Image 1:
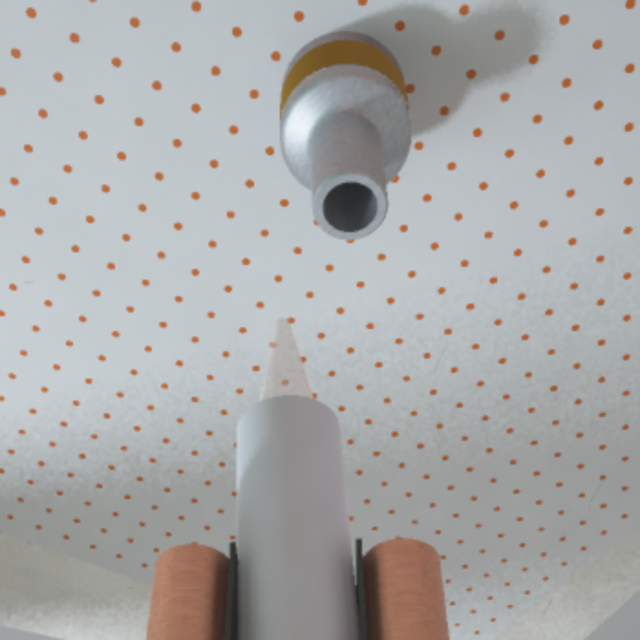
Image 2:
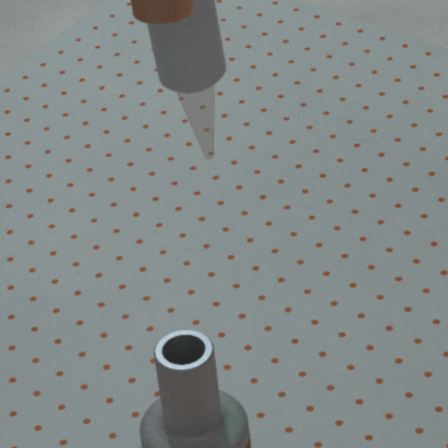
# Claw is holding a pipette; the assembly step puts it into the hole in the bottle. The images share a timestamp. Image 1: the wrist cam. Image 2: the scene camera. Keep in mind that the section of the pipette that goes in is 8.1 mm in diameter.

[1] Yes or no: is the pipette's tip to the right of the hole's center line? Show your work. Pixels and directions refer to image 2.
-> Tip at (209, 157), hole at (183, 349)
Gap along the axis ≈ 41.8 mm
Pushed straight in, it lands at (225, 315)
Its miss has a component of 45.8 px to the right
Scale that way ≈ 4.72 px/mm
Offset = 45.8 / 4.72 = 9.7 mm
Answer: Yes

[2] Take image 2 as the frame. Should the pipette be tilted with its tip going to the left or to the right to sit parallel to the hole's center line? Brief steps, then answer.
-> Tip at (209, 157)
30 mm back along its center line: (183, 26)
If it were straight, that would be at (195, 21)
The difference has a component of 12.4 px to the left
At about 5.57 px/mm, that's 12.4 / 5.57 = 2.2 mm
Its tail end leans asin(2.2 / 30) = 4° that way, so its tip points to the right
Answer: Left

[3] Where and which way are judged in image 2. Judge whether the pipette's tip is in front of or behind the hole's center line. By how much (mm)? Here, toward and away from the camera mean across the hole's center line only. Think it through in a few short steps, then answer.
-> Image 2: tip at (209, 157), hole at (183, 349)
Image 1: tip at (282, 322), hole at (350, 207)
Let g be the gap along the axis, d the offset away from image 2's camera, and s the offset to the right in image 2
s ≈ 9.7 mm
In image 2 it looks 36.3 mm out along the axis: 0.73 g + 0.69 d - 0.01 s = 36.3
In image 1 it looks -9.9 mm across the axis (right is positive): -0.99 d - 0.11 s = -9.9
Solving: g = 41.4 mm, d = 8.9 mm
Answer: 8.9 mm behind
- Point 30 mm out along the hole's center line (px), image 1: (357, 316)
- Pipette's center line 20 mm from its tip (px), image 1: (288, 431)
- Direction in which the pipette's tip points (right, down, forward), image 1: [-0.05, -0.80, 0.60]
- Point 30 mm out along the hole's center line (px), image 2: (168, 238)
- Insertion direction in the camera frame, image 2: [0.10, 0.71, 0.70]
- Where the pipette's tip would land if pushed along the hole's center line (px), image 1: (285, 164)

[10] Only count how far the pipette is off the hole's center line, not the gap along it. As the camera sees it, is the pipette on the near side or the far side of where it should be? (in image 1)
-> the near side
